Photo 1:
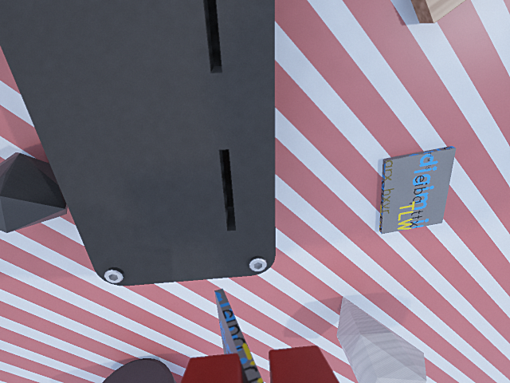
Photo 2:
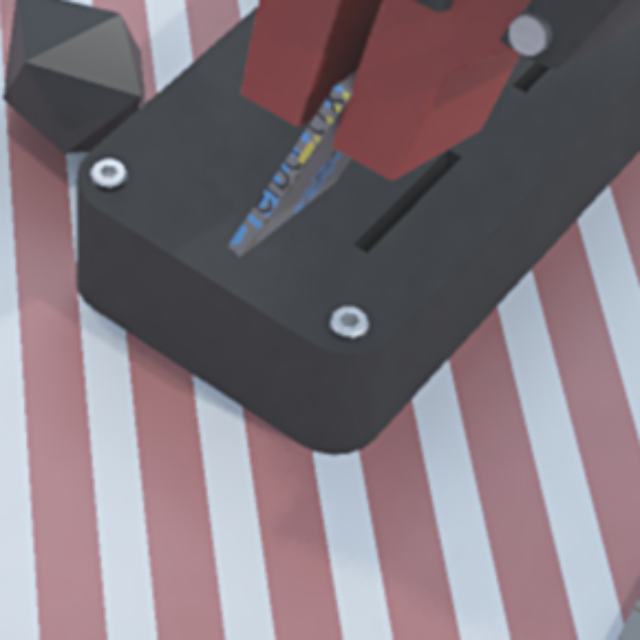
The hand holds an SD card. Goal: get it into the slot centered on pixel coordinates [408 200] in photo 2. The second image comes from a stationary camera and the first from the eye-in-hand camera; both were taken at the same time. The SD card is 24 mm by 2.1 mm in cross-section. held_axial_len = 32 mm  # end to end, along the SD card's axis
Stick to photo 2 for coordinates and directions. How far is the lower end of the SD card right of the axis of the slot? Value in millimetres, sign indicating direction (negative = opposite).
-17.0

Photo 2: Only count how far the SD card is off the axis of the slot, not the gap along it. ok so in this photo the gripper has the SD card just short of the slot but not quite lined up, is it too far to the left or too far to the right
too far to the left

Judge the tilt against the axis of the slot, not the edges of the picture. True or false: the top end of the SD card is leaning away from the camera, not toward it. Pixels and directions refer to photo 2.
True

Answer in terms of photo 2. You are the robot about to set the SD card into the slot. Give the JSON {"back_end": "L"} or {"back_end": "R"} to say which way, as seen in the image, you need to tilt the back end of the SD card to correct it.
{"back_end": "L"}

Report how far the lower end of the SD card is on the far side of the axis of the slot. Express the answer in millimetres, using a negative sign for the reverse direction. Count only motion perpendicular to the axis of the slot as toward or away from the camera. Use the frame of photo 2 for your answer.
-23.2
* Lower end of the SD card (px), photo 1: (224, 330)
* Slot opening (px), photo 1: (228, 193)
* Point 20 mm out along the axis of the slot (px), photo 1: (227, 242)
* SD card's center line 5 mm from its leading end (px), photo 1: (229, 344)
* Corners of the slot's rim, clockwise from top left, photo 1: (218, 149), (229, 149), (236, 230), (227, 231)
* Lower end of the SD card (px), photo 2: (282, 214)
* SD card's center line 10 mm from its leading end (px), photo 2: (315, 166)
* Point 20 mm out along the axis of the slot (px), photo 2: (423, 103)
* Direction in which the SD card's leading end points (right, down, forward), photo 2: [-0.38, 0.67, 0.64]
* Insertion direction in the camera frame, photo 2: [-0.01, 0.71, 0.70]
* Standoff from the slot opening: 19.3 mm
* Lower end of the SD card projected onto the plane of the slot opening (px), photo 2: (273, 306)
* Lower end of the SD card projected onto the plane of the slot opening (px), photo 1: (225, 274)

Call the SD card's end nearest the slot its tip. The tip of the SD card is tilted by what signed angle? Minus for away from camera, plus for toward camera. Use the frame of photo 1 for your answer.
-16°

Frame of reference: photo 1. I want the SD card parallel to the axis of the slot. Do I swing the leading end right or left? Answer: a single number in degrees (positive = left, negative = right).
-14

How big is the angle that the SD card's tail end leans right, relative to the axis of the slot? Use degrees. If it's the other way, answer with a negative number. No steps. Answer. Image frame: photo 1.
+14
